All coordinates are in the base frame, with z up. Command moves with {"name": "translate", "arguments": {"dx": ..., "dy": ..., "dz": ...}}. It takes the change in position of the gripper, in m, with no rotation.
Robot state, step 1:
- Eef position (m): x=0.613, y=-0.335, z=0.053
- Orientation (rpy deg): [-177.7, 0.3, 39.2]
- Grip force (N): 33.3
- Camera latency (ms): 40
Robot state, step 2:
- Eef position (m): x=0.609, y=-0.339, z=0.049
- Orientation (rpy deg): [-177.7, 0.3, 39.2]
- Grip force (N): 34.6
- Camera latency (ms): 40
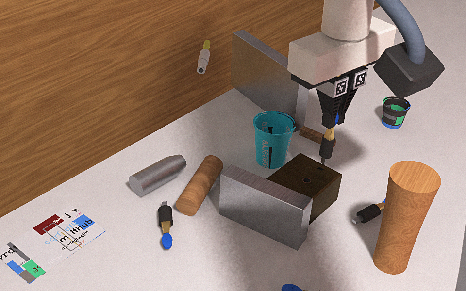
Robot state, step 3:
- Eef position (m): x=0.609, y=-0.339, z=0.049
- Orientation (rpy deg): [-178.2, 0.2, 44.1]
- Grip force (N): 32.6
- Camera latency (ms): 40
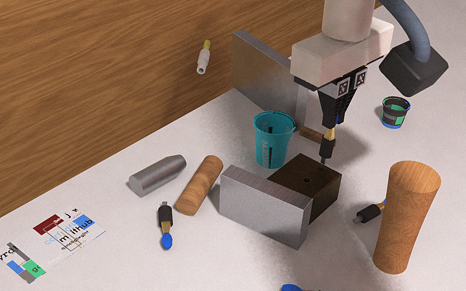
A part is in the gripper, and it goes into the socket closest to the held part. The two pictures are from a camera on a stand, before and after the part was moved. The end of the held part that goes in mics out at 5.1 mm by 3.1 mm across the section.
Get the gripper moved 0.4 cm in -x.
{"name": "translate", "arguments": {"dx": -0.004, "dy": 0.000, "dz": 0.000}}
